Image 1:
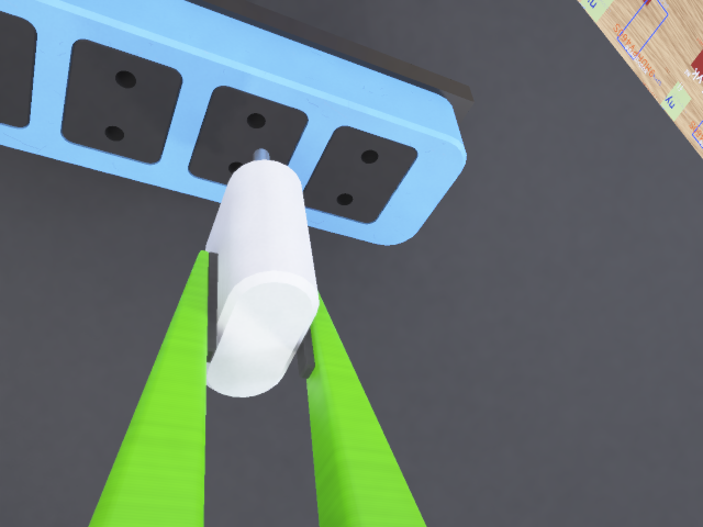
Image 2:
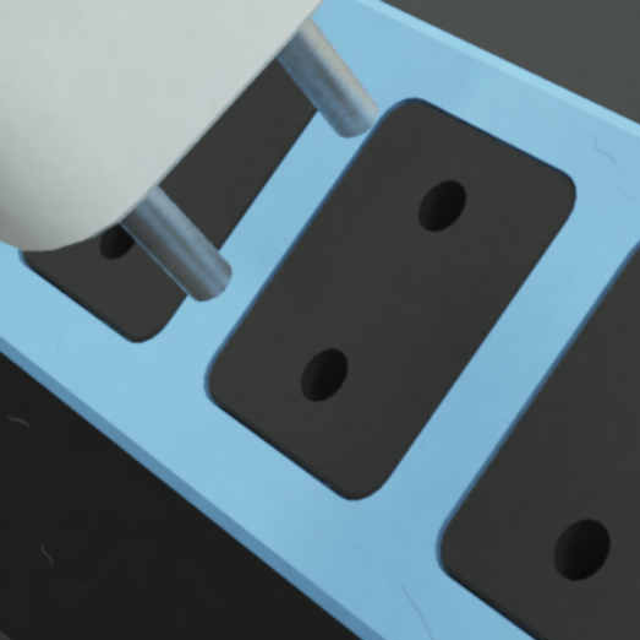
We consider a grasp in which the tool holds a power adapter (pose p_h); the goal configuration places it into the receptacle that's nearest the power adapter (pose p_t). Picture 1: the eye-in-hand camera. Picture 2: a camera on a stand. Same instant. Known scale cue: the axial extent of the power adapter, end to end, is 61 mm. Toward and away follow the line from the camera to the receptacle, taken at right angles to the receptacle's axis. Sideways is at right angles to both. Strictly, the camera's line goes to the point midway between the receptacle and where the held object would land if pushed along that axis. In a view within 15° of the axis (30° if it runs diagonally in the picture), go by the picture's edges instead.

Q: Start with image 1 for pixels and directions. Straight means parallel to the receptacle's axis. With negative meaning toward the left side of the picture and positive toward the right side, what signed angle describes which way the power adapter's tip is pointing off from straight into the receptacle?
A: -2.9°
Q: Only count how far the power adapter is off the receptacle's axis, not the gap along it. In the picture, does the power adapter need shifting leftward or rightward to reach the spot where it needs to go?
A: It needs shifting leftward.
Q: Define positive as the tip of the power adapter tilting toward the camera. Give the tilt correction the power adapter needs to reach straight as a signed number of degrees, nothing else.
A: 8.4
